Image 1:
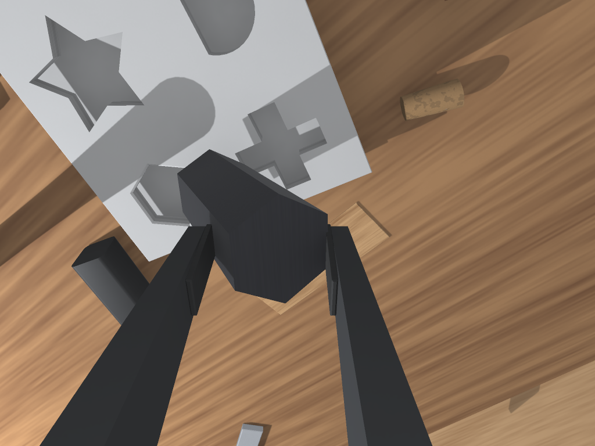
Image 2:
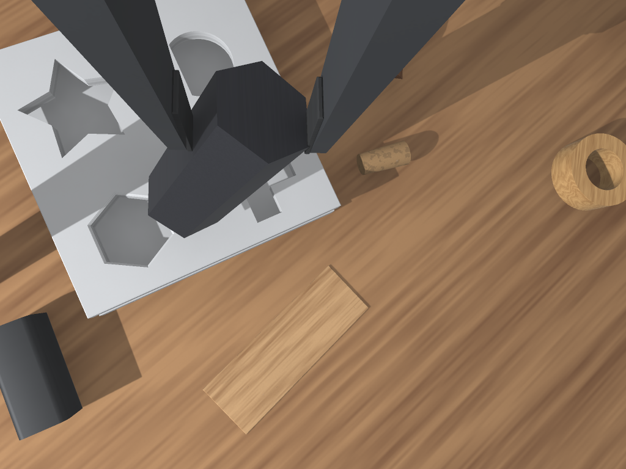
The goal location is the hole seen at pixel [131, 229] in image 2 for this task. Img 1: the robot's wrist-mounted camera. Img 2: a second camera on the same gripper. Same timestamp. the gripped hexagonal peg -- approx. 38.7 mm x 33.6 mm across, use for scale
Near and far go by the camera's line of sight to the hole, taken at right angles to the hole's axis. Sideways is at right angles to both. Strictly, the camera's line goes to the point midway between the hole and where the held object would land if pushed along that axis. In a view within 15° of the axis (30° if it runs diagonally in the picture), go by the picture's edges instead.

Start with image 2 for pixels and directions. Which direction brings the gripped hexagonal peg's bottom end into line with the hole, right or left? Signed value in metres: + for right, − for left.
-0.0275
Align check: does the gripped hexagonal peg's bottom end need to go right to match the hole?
No
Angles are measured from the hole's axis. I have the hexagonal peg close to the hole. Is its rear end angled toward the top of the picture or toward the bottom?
Top
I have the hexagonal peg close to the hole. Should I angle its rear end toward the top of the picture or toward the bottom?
Bottom
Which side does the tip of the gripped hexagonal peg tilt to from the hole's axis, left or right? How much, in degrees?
24° left
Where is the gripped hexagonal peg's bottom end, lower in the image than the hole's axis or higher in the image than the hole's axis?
Higher
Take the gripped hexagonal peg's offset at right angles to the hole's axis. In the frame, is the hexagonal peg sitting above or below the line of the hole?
Above
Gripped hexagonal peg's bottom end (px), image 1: (213, 187)
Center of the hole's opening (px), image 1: (169, 196)
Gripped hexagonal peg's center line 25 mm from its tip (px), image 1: (228, 200)
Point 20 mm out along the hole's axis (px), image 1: (159, 215)
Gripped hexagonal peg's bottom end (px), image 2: (184, 200)
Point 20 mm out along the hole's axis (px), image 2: (120, 224)
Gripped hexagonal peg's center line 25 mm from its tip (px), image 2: (201, 180)
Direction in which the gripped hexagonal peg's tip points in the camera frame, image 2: [-0.54, 0.28, 0.79]
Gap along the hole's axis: 0.0150 m
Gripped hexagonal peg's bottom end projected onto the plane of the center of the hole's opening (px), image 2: (187, 205)
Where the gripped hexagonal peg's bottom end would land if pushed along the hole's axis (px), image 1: (218, 175)
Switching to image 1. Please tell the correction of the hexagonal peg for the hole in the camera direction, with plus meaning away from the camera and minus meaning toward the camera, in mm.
+24.1 mm
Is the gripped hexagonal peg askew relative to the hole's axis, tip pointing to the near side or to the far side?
Far side
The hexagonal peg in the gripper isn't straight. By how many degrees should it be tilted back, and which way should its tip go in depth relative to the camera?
21°, tip toward the camera
